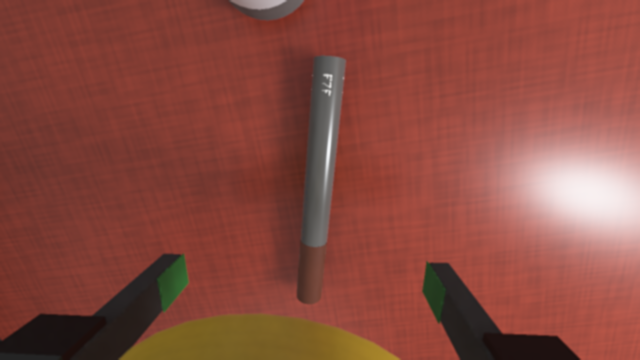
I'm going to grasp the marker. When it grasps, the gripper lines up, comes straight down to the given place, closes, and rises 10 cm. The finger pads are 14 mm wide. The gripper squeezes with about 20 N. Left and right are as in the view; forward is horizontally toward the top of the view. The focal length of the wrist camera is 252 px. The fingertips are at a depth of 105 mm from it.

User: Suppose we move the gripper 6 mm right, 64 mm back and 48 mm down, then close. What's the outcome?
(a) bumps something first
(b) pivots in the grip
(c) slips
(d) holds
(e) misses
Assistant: e

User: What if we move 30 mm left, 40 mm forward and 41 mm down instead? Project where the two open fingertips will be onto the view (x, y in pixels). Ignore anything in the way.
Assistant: [164, 156] and [347, 159]

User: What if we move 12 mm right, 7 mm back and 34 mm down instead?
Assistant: [243, 243] and [423, 248]
